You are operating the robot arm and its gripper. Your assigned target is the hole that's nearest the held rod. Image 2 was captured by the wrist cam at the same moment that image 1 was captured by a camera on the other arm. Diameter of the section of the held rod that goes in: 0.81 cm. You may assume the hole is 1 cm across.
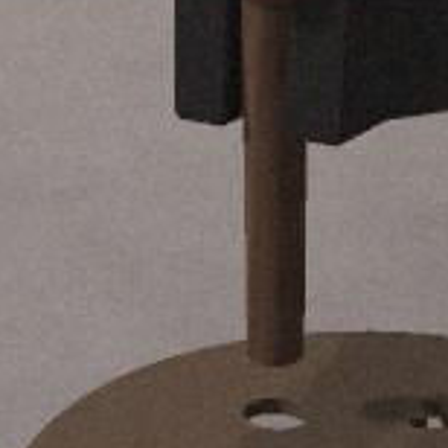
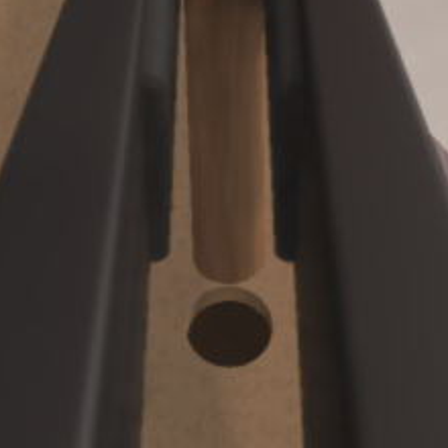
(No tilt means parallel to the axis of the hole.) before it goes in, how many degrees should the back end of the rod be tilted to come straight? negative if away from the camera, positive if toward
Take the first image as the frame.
-7°

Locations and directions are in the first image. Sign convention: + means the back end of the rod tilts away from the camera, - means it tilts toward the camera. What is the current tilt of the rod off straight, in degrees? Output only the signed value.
-7

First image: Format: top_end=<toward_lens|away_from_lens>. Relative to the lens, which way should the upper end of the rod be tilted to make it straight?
top_end=away_from_lens

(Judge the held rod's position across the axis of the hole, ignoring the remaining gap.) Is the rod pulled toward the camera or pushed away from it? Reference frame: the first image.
pulled

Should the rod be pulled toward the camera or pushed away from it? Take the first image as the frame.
pushed

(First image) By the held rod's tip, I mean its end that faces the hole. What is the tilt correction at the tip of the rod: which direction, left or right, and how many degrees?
Left, 2°
